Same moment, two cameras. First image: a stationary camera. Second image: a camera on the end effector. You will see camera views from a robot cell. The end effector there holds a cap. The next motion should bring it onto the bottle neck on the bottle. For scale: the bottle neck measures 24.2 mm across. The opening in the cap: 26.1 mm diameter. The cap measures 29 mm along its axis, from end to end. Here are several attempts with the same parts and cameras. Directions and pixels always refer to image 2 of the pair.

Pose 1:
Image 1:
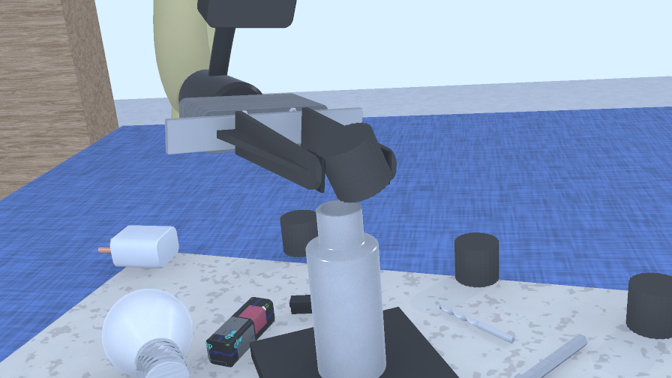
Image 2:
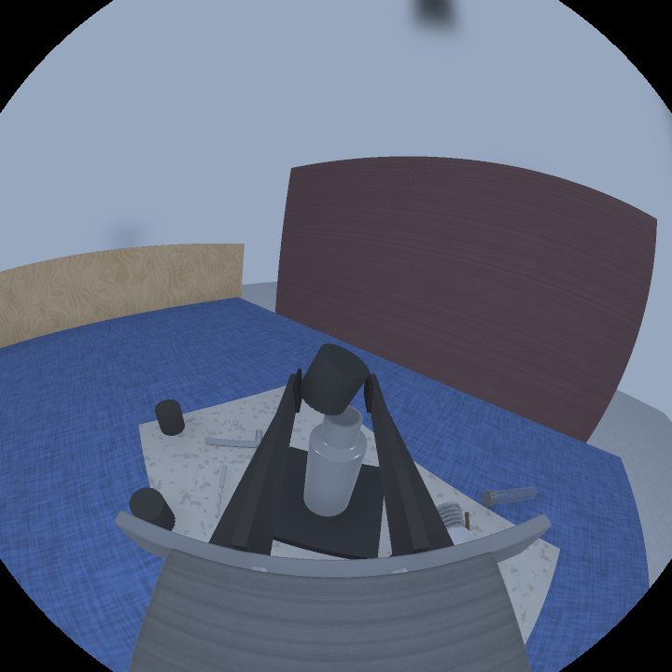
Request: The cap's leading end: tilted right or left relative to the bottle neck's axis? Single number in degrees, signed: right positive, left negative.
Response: -20.6
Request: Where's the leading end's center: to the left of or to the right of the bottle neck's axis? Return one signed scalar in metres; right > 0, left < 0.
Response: -0.0148
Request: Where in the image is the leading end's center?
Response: [322, 396]
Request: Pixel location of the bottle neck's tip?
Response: [343, 415]
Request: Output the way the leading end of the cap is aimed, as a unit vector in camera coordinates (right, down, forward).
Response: [-0.47, 0.82, 0.33]

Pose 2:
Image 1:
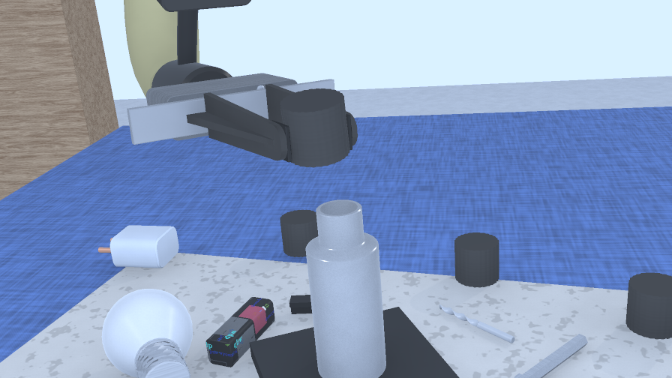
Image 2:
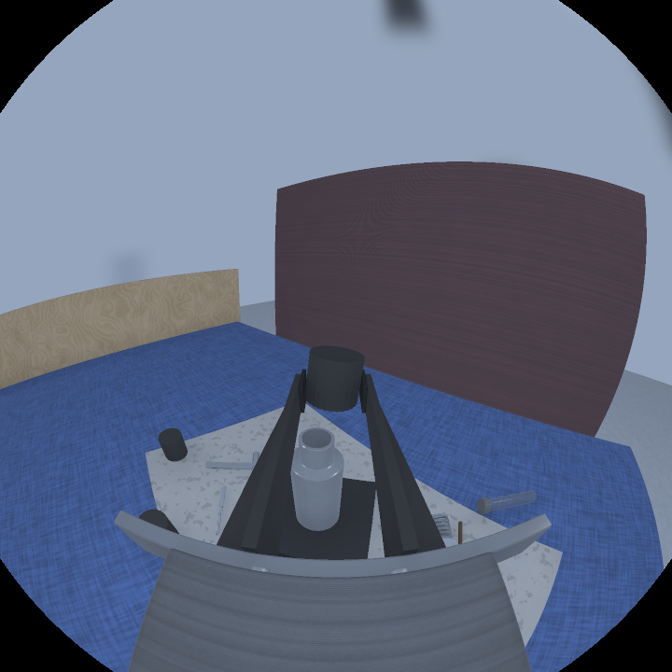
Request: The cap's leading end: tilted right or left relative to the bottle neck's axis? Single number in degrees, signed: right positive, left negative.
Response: -5.5
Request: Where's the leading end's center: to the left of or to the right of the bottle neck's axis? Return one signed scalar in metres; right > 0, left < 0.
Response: 0.0087
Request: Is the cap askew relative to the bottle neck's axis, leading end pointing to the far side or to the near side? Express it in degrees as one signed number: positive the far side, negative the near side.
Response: -5.9
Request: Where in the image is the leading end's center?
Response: [331, 398]
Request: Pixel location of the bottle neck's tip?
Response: [316, 438]
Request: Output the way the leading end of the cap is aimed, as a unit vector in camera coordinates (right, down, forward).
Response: [-0.13, 0.97, 0.21]

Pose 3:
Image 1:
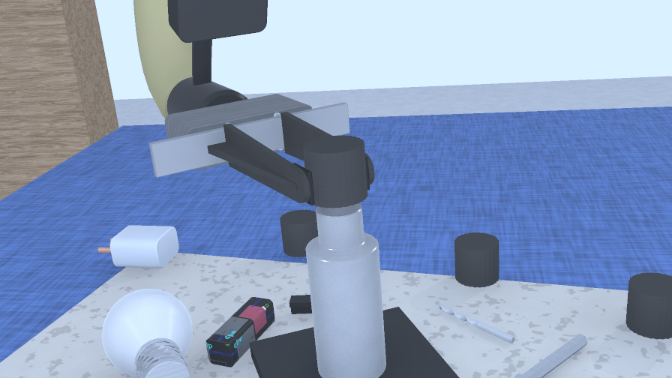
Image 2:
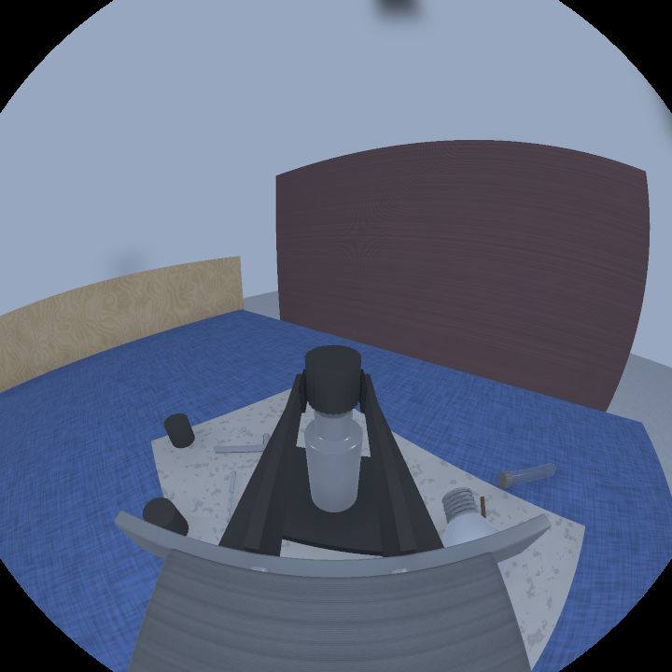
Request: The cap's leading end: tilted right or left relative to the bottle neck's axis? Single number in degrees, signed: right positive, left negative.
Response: 0.0
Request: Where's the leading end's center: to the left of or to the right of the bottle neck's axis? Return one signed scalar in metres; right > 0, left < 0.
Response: 0.0000
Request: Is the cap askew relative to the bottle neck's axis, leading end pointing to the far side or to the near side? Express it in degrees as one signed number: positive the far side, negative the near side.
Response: 0.0
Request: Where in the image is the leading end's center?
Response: [333, 398]
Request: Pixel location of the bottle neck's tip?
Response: [333, 406]
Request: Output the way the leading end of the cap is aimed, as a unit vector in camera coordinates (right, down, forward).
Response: [0.00, 0.93, 0.35]

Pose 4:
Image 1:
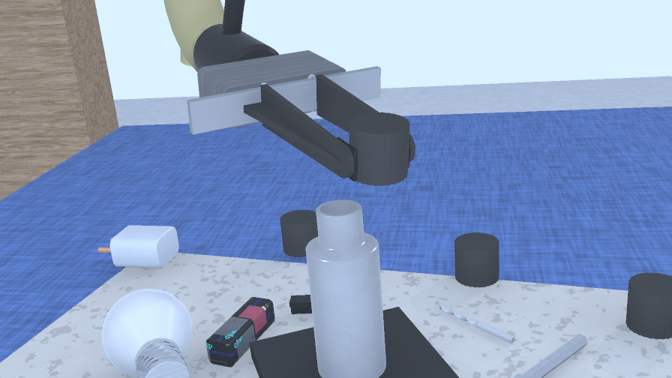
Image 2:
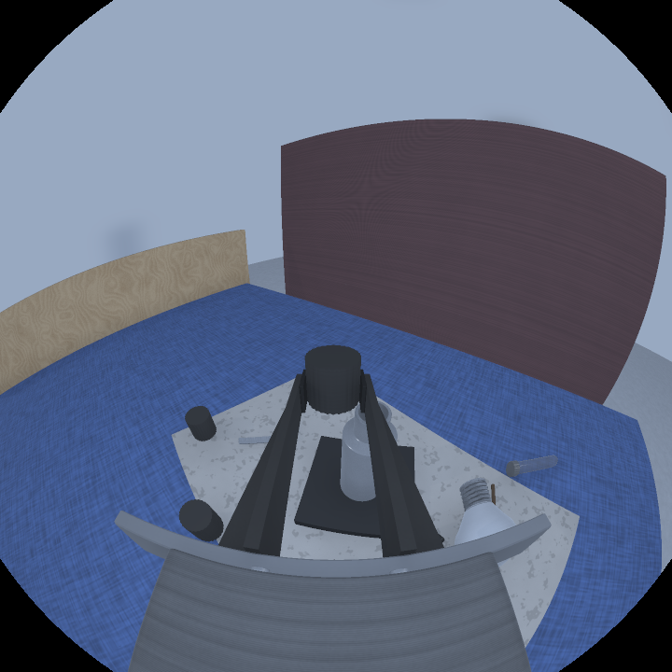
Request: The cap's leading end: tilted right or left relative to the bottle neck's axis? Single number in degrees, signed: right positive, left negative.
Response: 1.3
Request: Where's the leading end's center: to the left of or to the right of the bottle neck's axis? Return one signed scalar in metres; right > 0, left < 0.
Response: -0.0256
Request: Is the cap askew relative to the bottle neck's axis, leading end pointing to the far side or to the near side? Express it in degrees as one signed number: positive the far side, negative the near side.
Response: -7.7
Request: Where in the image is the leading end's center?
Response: [333, 398]
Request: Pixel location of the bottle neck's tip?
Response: [373, 412]
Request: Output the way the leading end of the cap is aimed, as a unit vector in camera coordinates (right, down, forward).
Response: [0.00, 0.93, 0.35]

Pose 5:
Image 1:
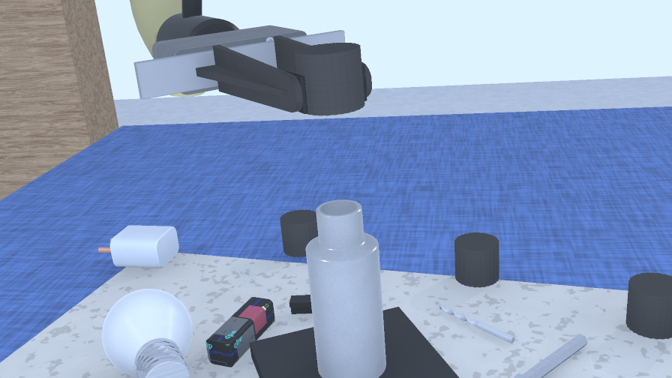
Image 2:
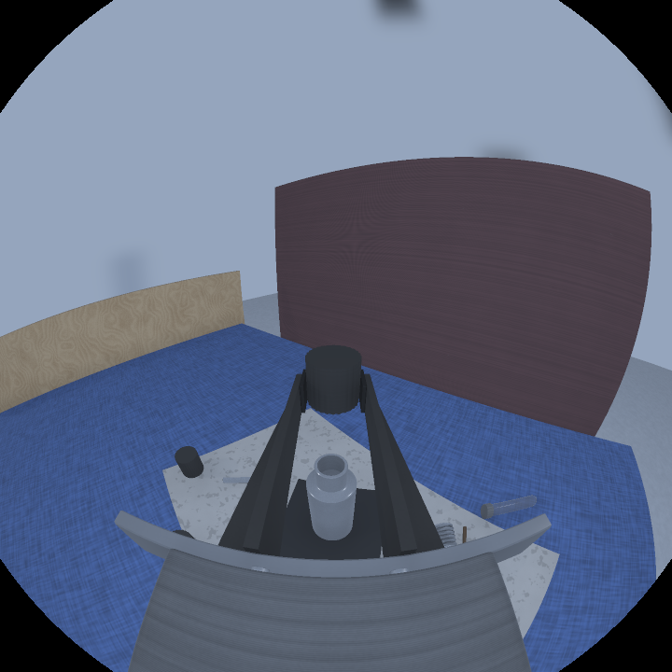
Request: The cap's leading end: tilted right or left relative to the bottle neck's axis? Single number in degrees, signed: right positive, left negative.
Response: -0.6
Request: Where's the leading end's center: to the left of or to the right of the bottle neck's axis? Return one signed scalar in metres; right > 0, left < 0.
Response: 0.0019
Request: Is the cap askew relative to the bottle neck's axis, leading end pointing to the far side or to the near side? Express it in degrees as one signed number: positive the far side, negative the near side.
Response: 0.0
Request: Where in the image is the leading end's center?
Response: [333, 398]
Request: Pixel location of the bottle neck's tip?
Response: [331, 465]
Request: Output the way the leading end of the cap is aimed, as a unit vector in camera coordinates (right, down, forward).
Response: [-0.01, 0.93, 0.36]

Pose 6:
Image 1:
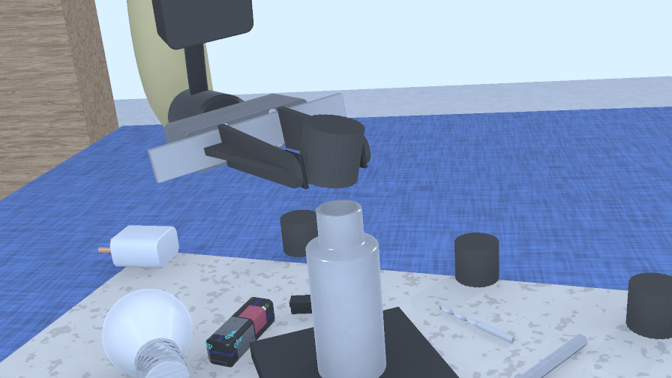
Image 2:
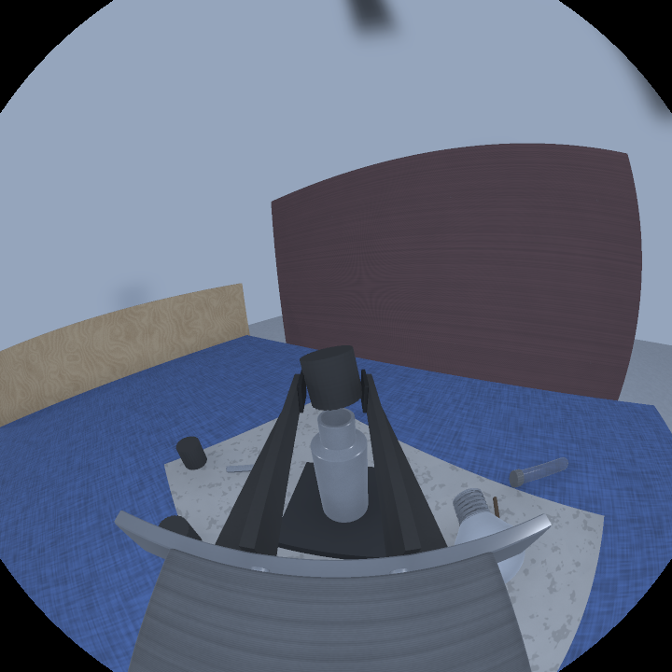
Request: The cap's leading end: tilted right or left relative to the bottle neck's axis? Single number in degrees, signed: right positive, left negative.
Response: 7.8
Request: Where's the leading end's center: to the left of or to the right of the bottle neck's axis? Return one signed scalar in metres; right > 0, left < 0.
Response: 0.0019
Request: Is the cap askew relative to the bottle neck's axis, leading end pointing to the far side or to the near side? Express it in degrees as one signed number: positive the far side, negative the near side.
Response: -8.7
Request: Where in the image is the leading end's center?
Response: [337, 398]
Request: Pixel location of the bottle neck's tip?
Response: [335, 416]
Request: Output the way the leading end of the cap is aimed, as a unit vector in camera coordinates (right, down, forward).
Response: [0.22, 0.97, 0.13]
